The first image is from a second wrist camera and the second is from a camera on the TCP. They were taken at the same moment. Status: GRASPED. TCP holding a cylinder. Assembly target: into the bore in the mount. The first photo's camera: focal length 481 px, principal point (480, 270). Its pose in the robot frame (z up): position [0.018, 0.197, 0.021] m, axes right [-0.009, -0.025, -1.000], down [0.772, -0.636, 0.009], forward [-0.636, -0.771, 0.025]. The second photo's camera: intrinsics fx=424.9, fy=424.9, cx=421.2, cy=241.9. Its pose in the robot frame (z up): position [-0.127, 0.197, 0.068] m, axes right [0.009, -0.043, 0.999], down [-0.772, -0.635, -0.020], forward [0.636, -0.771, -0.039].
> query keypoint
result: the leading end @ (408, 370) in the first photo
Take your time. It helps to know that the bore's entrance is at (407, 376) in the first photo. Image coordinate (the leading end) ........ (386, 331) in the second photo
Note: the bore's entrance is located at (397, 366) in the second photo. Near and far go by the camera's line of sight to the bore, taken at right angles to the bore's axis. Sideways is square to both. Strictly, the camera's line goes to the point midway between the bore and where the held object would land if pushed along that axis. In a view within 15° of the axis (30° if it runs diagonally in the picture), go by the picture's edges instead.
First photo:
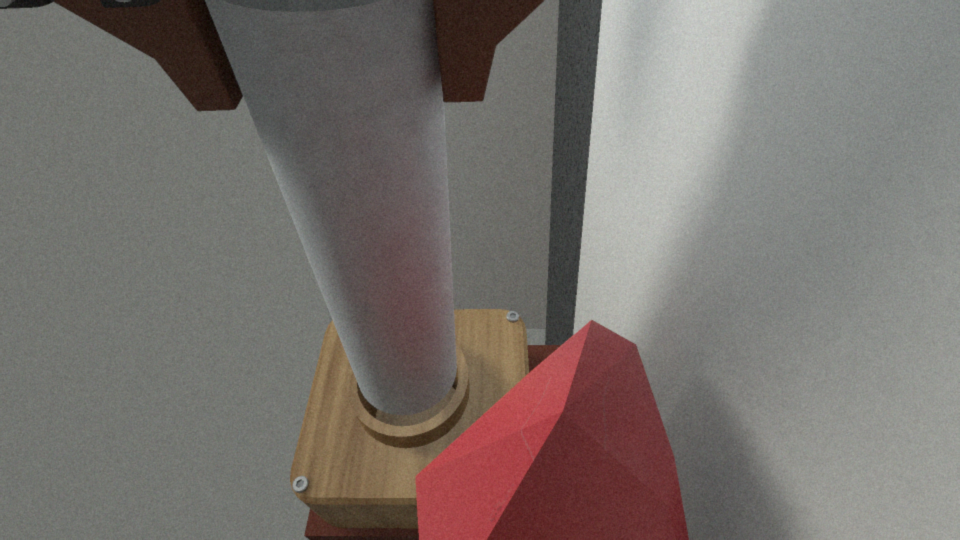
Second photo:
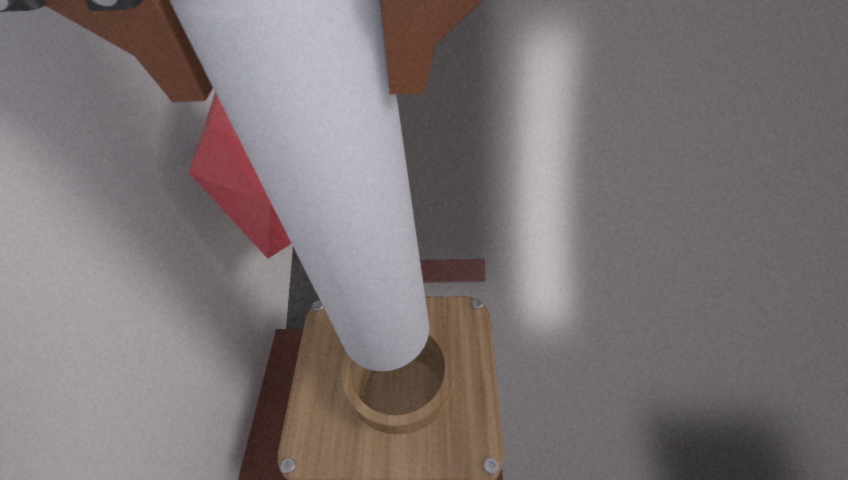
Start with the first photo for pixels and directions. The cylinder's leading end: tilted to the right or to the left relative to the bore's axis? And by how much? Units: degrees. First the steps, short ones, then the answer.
Leading end at (408, 370)
50 mm back along its center line: (386, 271)
If it were straight, that would be at (378, 271)
The difference has a component of 7.9 px to the right
At about 4.24 px/mm, that's 7.9 / 4.24 = 1.9 mm
Its back end leans asin(1.9 / 50) = 2° that way, so its leading end points to the left
Answer: left, 2°
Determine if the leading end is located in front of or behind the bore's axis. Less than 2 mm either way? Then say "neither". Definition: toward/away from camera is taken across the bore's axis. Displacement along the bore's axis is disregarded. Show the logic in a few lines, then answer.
The first photo: leading end at (408, 370), bore at (407, 376)
The second photo: leading end at (386, 331), bore at (397, 366)
Let g be the gap along the axis, d the offset away from the first photo's camera, and s the offset to the right in the first photo
s ≈ 0.6 mm
In the first photo it looks 1.8 mm out along the axis: 0.48 g + 0.88 d = 1.8
In the second photo it looks 12.9 mm out along the axis: 0.4 g - 0.91 d - 0.11 s = 12.9
Solving: g = 16.5 mm, d = -7.0 mm
Answer: in front
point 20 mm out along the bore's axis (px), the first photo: (399, 348)
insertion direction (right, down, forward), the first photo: [0.03, 0.64, 0.77]
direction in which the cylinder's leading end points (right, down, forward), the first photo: [-0.01, 0.64, 0.77]
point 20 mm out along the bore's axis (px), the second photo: (392, 343)
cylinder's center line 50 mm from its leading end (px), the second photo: (359, 244)
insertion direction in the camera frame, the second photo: [0.04, 0.64, 0.77]
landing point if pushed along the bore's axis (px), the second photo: (390, 351)
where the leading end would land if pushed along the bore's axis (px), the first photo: (414, 393)
